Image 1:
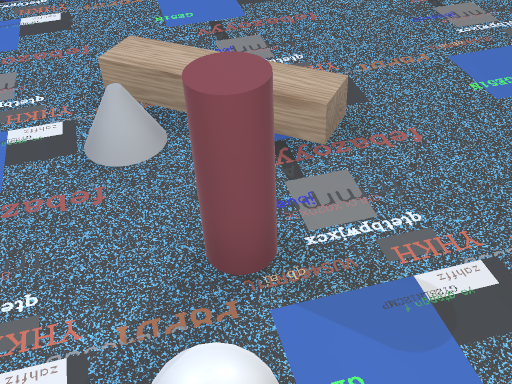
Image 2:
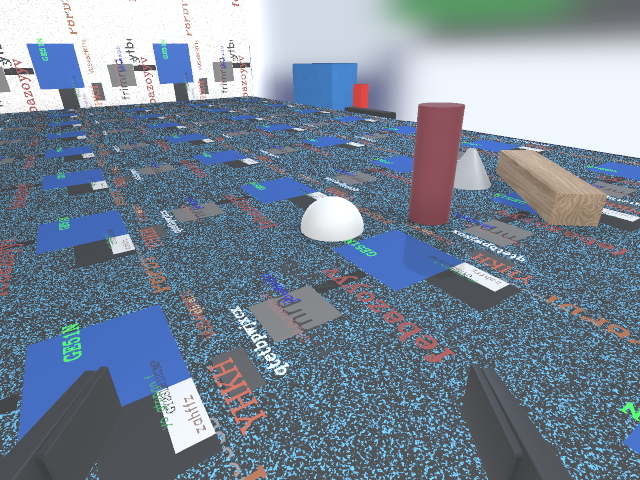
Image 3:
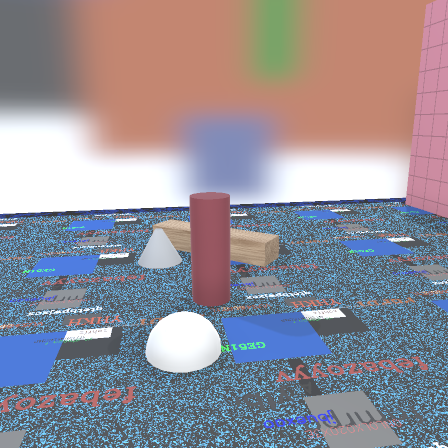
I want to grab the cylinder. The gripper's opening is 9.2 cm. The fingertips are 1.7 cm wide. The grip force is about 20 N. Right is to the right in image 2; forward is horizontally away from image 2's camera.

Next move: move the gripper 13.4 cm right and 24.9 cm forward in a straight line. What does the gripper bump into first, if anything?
Nothing
